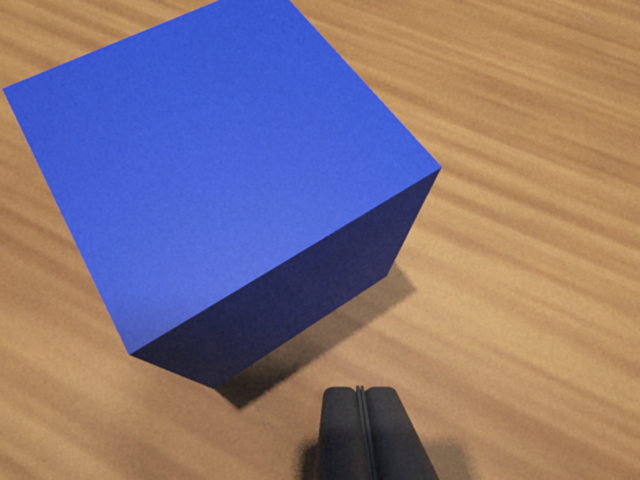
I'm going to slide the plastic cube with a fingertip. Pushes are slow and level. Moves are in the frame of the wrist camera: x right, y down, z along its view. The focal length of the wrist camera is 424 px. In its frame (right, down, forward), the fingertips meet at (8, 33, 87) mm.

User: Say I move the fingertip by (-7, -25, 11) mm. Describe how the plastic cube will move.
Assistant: It slides, and turns counterclockwise by about 10° (seen from above).

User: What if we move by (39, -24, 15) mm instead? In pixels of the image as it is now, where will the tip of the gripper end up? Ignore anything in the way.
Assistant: (514, 277)

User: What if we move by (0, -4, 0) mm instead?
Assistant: (358, 378)

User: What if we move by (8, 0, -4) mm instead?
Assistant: (399, 408)
